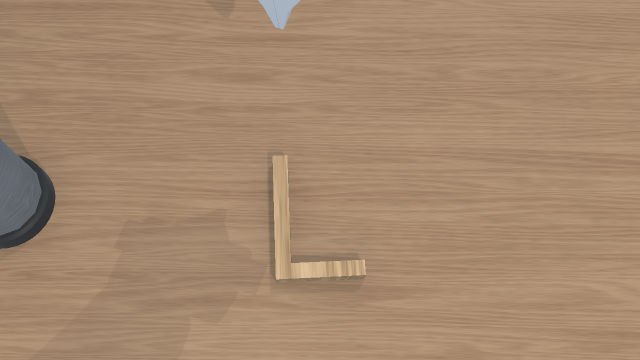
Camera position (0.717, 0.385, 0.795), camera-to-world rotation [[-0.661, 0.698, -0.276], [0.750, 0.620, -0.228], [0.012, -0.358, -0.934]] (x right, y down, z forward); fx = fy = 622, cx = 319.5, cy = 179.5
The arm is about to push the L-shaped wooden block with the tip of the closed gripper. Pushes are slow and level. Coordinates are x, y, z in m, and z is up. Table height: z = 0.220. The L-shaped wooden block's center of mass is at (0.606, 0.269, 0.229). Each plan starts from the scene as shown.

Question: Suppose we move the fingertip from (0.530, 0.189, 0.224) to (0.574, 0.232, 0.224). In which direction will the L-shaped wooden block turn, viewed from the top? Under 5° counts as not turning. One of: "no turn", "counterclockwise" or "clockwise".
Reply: no turn

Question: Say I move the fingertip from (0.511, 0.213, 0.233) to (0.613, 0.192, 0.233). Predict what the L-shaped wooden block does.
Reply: It slides, and turns counterclockwise by about 35° (seen from above).

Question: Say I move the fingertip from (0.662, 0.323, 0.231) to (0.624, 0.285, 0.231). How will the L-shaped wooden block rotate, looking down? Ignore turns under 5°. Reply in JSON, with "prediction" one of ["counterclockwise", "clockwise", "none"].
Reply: {"prediction": "none"}
